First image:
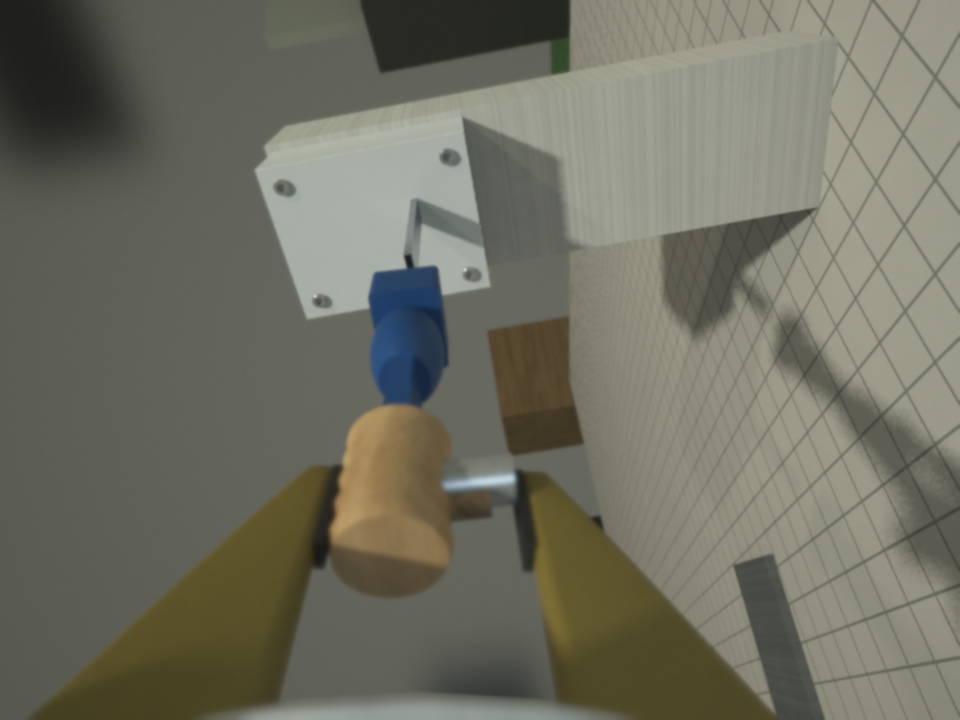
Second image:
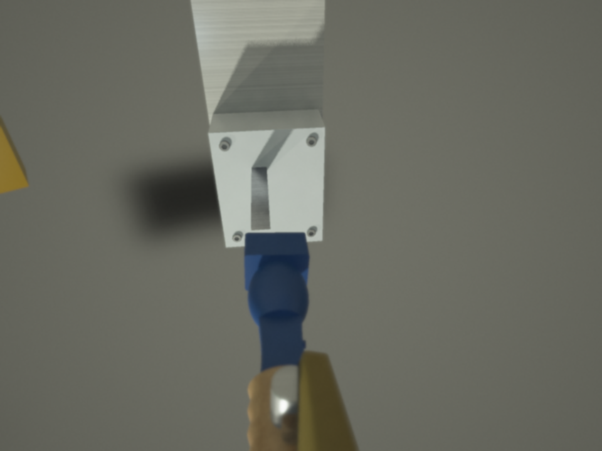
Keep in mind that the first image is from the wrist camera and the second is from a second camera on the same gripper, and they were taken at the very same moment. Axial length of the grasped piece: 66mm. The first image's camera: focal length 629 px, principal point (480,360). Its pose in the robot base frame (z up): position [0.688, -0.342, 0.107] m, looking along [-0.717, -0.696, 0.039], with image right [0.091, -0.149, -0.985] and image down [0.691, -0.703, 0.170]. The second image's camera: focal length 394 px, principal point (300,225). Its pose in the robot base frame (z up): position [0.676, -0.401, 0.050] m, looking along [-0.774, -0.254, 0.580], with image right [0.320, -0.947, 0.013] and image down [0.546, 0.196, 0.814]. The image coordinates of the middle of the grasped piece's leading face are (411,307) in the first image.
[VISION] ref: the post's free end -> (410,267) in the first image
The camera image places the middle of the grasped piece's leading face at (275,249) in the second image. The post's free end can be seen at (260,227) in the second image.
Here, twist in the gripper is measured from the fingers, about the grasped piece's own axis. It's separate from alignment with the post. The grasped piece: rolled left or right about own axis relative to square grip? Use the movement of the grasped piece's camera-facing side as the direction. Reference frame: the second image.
Left

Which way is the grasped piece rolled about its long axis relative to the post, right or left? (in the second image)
Right

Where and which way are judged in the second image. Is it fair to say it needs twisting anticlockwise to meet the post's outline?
Yes

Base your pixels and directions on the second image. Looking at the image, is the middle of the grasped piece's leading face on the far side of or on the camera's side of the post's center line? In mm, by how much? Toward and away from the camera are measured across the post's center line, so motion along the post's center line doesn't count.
Far side, 0.1 mm

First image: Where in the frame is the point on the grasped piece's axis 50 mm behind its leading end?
(398,467)

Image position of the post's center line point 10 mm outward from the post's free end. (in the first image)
(408,286)

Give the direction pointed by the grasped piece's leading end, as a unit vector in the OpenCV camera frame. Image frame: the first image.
[-0.05, -0.51, 0.86]

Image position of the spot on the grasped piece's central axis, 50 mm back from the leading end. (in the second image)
(286,407)

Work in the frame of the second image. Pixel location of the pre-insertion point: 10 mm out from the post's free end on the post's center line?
(261,246)

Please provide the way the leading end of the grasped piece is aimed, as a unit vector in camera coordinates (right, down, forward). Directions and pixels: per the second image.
[-0.10, -0.58, 0.81]

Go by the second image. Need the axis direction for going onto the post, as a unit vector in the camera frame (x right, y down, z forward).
[-0.10, -0.58, 0.81]

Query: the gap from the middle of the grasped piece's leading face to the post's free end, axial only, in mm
11.4 mm

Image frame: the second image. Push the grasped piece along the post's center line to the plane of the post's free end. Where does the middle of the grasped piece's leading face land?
(273,227)

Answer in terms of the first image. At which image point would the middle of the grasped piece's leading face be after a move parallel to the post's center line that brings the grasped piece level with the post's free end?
(413,285)
